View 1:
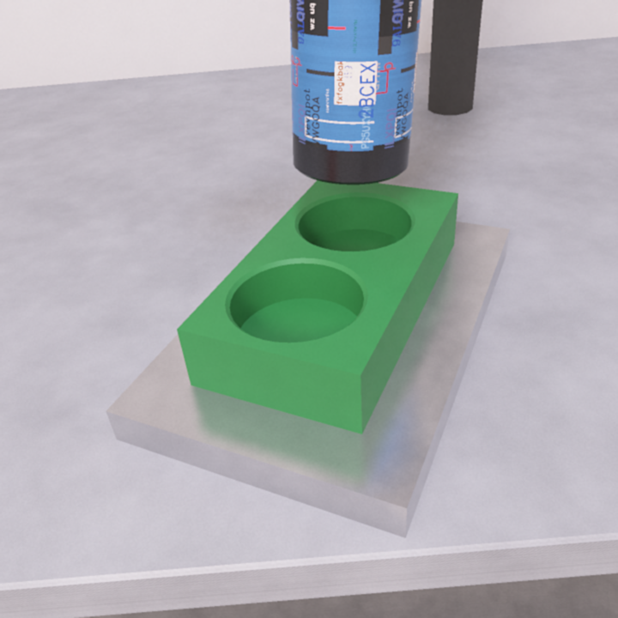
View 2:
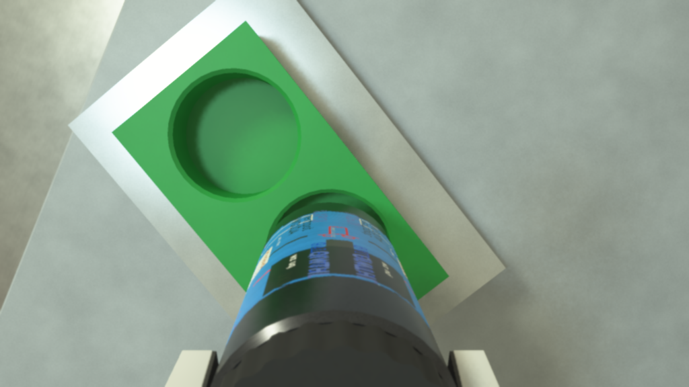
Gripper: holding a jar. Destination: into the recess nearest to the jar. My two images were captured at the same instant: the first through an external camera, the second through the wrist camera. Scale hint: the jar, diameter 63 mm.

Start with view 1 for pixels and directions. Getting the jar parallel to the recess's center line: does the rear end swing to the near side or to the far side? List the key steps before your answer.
If it were straight, the jar would be seen about 66° from end-on
It's seen about 71° from end-on
Its rear end leans 71 - 66 = 5° to the far side, so its leading end points to the near side
=> Near side
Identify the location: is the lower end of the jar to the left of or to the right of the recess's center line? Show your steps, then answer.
Leading end at (350, 165), recess at (354, 219)
Gap along the axis ≈ 34.5 mm
Pushed straight in, it lands at (352, 220)
Its miss has a component of 2.4 px left
Scale that way ≈ 1.72 px/mm
Offset = 2.4 / 1.72 = 1.4 mm
=> Left
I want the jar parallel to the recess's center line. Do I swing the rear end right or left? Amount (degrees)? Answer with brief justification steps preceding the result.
Leading end at (350, 165)
50 mm back along its center line: (353, 69)
If it were straight, that would be at (347, 71)
The difference has a component of 5.8 px right
At about 1.99 px/mm, that's 5.8 / 1.99 = 2.9 mm
Its rear end leans asin(2.9 / 50) = 3° that way, so its leading end points left
=> Left, 3 degrees
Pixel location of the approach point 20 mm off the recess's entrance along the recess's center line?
(353, 188)
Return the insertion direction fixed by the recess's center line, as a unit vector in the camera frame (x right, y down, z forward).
[0.07, 0.80, 0.60]
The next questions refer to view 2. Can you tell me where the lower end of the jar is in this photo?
(328, 266)
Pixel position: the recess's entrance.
(330, 253)
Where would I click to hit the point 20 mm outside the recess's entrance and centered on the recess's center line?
(329, 262)
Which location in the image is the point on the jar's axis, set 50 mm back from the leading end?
(329, 311)
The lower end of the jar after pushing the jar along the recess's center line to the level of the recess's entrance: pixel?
(330, 250)
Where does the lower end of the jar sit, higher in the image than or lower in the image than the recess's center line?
Higher
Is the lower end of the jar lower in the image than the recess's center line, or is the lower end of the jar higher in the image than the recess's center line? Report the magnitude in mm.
Higher, 1.6 mm
